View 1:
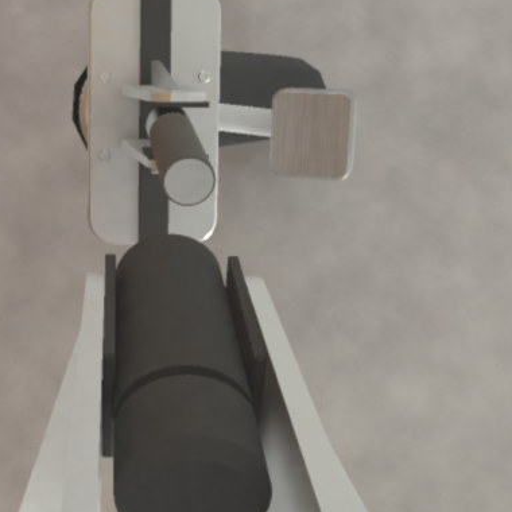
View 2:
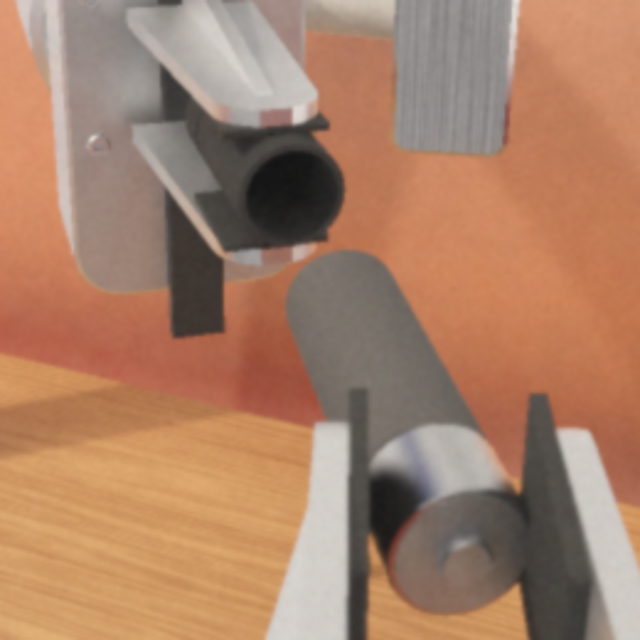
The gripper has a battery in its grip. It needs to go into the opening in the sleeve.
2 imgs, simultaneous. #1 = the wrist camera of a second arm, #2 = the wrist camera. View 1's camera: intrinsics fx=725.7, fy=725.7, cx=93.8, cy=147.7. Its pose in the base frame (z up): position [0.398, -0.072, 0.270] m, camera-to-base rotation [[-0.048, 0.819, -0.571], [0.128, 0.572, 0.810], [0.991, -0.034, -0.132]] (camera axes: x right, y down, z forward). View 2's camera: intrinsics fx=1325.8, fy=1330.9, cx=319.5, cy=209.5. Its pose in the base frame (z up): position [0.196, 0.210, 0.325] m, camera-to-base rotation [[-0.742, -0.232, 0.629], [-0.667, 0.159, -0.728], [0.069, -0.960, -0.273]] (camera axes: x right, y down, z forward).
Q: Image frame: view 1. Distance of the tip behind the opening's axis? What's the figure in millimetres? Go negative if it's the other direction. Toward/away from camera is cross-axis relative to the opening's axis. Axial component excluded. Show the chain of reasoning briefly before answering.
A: View 1: tip at [188, 181], opening at [168, 278]
View 2: tip at [340, 300], opening at [292, 196]
Let g be the gap along the axis, d the offset away from view 1's camera, and s the offset to the right in view 1
s ≈ 7.7 mm
In view 1 it looks 24.3 mm out along the axis: 0.56 g - 0.83 d + 0.04 s = 24.3
In view 2 it looks -2.9 mm across the axis (right is positive): -0.71 d + 0.71 s = -2.9
Solving: g = 60.3 mm, d = 11.8 mm
=> 11.8

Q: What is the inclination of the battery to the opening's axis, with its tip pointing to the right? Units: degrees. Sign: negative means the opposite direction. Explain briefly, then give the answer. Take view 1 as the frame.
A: Tip at [188, 181]
50 mm back along its center line: [167, 124]
If it were straight, that would be at [175, 114]
The difference has a component of 8.7 px to the left
At about 3.09 px/mm, that's 8.7 / 3.09 = 2.8 mm
Its rear end leans asin(2.8 / 50) = 3° that way, so its tip points to the right
=> 3

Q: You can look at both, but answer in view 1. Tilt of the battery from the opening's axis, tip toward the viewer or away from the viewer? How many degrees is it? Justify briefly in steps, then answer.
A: Tip at [188, 181]
50 mm back along its center line: [167, 124]
If it were straight, that would be at [175, 114]
The difference has a component of 9.0 px away from the viewer
At about 2.86 px/mm, that's 9.0 / 2.86 = 3.1 mm
Its rear end leans asin(3.1 / 50) = 4° that way, so its tip points toward the viewer
=> 4° toward

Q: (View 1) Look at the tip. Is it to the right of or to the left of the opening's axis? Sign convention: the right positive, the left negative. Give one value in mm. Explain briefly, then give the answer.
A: Tip at [188, 181], opening at [168, 278]
Gap along the axis ≈ 60.8 mm
Pushed straight in, it lands at [218, 326]
Its miss has a component of 42.3 px to the right
Scale that way ≈ 5.52 px/mm
Offset = 42.3 / 5.52 = 7.7 mm
=> 7.7
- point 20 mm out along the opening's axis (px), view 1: [161, 224]
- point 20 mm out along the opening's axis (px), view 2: [325, 240]
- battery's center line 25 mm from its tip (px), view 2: [392, 408]
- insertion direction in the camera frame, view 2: [-0.28, -0.36, 0.89]
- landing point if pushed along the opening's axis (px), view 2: [233, 146]

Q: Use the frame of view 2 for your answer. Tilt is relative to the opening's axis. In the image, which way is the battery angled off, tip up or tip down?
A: Tip up

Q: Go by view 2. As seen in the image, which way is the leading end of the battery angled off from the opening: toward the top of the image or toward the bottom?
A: top
